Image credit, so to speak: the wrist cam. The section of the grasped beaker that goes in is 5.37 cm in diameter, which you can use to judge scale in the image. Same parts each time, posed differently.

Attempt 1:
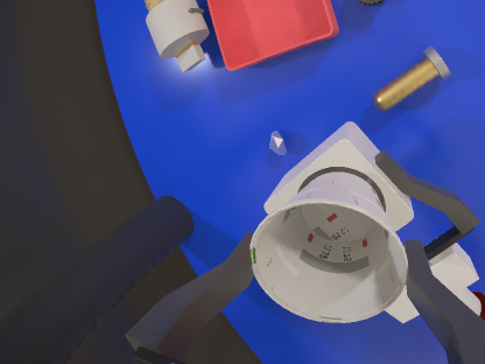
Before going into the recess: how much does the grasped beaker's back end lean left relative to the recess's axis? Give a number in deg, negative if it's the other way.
0.0
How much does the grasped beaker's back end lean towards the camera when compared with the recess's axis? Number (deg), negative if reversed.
0.0
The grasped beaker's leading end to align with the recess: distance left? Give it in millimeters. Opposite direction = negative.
0
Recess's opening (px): (340, 209)
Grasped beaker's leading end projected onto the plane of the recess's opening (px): (340, 209)
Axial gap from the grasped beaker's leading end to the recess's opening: 0 mm

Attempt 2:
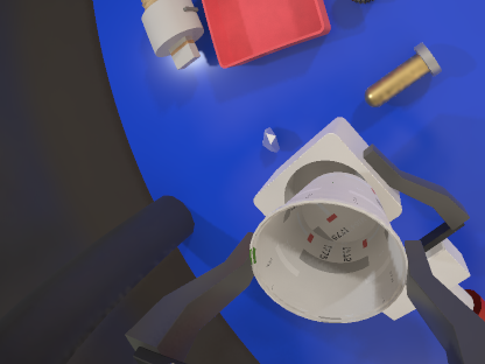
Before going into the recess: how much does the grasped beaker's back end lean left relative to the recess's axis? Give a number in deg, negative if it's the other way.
0.0
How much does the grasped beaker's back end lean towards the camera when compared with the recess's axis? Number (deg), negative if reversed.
0.0
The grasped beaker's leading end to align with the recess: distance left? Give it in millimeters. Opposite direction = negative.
+9
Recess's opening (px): (328, 203)
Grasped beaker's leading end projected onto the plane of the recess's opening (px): (340, 208)
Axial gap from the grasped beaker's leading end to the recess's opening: 2 mm

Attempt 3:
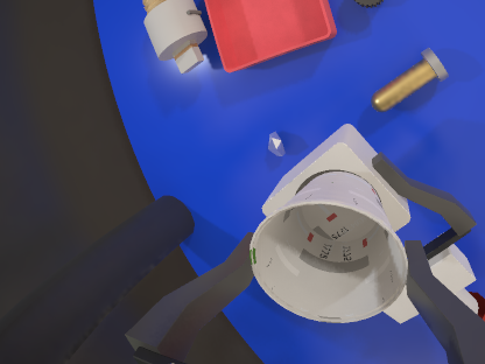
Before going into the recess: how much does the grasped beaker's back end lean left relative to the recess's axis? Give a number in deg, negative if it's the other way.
0.0
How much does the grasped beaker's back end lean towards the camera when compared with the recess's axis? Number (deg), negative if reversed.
0.0
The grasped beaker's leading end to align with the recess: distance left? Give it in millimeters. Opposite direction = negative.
+1
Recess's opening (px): (337, 211)
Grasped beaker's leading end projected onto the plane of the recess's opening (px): (340, 208)
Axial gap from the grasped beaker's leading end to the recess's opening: 1 mm

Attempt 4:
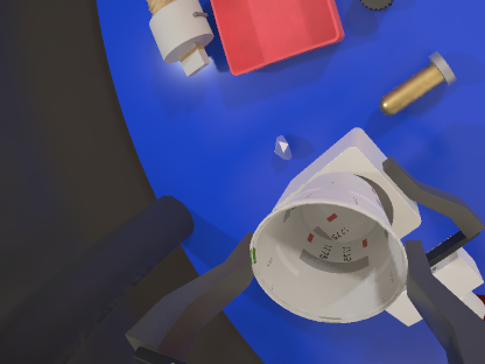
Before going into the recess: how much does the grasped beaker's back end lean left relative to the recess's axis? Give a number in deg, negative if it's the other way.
0.0
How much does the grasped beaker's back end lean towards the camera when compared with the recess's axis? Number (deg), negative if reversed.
0.0
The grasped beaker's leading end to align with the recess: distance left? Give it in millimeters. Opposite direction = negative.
-6
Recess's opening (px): (348, 215)
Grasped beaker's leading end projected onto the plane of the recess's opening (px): (340, 209)
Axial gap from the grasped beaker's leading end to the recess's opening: 0 mm

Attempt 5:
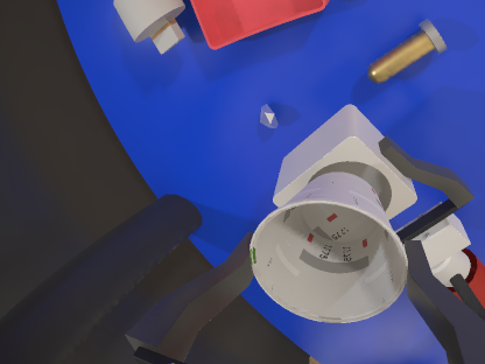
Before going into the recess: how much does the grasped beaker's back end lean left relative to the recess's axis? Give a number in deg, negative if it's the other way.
+6.2
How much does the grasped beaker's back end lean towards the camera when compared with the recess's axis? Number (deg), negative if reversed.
+13.5
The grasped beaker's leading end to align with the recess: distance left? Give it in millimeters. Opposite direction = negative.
-6
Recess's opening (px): (348, 197)
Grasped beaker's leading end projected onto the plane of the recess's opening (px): (339, 198)
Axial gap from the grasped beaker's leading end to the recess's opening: 12 mm
